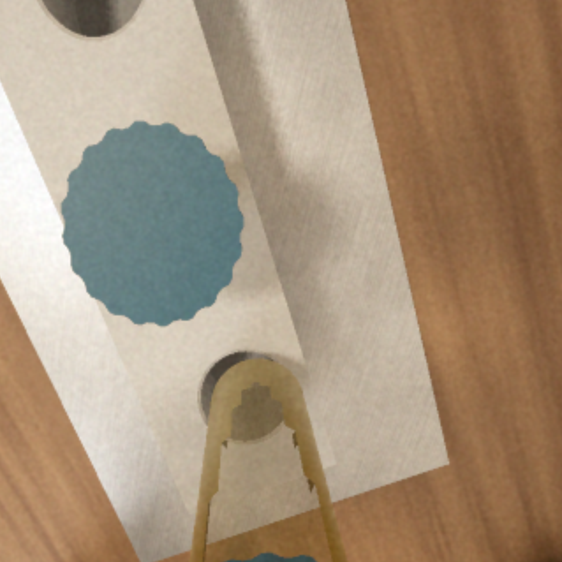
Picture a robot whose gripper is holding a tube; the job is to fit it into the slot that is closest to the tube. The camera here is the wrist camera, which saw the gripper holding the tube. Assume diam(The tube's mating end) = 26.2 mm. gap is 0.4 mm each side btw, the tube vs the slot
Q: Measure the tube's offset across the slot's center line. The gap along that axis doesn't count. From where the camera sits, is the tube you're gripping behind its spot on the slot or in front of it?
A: In front
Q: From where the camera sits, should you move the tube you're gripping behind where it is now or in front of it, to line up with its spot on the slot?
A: Behind
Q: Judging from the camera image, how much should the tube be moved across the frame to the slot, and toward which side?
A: 3.2 mm toward the left
